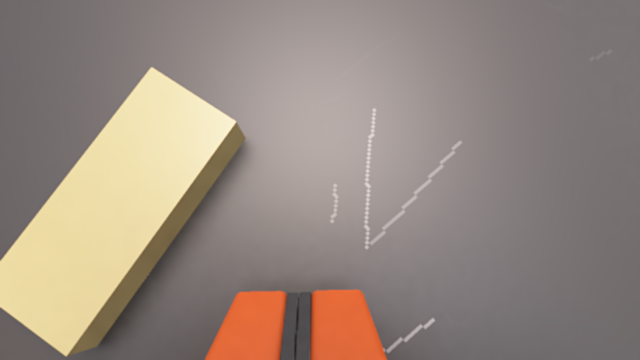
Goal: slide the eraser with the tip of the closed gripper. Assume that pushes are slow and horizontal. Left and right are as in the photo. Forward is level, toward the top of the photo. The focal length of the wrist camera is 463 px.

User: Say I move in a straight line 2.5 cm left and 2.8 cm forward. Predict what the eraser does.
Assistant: It slides, and turns counterclockwise by about 30° (seen from above).

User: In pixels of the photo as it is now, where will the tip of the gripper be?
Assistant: (172, 177)

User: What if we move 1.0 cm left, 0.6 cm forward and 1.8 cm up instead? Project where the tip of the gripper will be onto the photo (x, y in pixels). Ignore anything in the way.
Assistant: (227, 297)
